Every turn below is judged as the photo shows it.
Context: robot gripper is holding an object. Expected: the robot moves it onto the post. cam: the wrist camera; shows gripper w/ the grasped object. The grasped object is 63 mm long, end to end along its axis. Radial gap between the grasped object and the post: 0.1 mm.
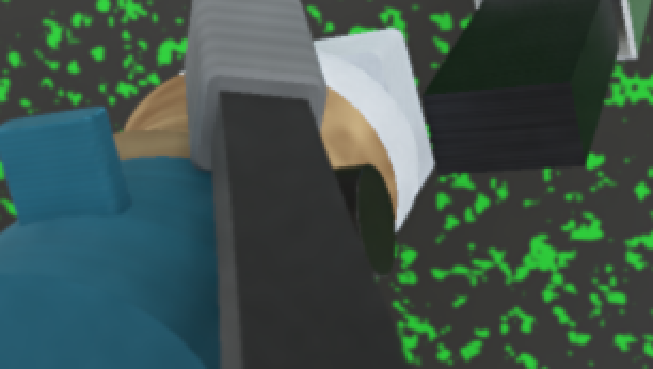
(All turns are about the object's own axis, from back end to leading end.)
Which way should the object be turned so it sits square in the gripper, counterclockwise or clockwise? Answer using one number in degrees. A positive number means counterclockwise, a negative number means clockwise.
-24.6
